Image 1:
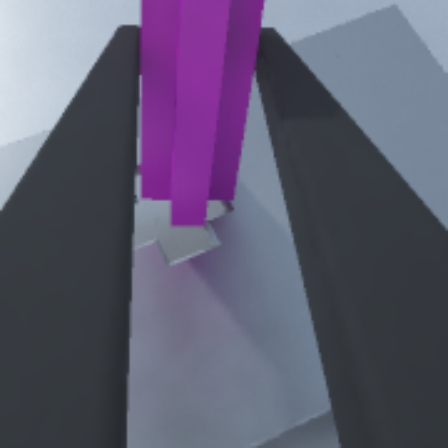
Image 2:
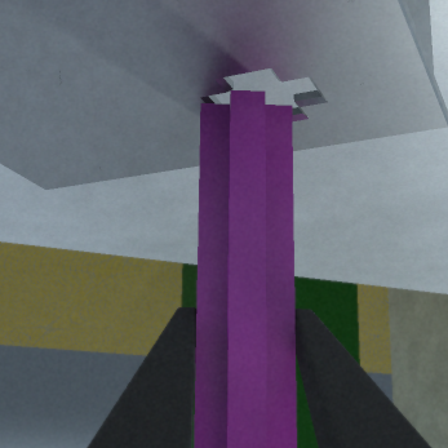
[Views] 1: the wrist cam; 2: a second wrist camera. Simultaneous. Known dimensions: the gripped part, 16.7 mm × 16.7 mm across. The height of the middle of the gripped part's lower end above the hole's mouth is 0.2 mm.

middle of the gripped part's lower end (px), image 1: (187, 184)
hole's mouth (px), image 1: (169, 207)
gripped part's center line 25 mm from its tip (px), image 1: (192, 109)
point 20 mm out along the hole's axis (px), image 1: (172, 150)
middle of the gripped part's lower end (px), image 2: (245, 111)
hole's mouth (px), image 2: (264, 100)
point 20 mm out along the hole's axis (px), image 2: (264, 204)
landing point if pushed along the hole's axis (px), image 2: (245, 111)
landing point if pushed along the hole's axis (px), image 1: (187, 185)
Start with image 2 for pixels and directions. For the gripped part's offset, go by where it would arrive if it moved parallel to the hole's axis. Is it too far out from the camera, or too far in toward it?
Too far out from the camera, 4.4 mm.
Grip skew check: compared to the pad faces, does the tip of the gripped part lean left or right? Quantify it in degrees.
0°
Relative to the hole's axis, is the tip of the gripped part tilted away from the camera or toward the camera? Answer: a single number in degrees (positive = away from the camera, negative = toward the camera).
0
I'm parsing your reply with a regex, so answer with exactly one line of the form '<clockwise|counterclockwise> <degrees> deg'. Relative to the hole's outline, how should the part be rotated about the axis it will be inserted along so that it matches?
counterclockwise 24 deg
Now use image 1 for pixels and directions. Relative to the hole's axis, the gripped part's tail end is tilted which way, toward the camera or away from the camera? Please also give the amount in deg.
0°
